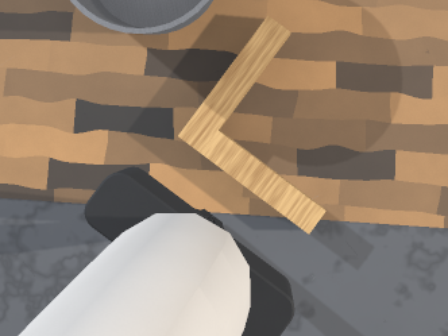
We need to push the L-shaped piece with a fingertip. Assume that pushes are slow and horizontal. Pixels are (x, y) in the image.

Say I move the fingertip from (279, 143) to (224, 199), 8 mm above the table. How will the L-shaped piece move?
It slides, and turns clockwise by about 20° (seen from above).
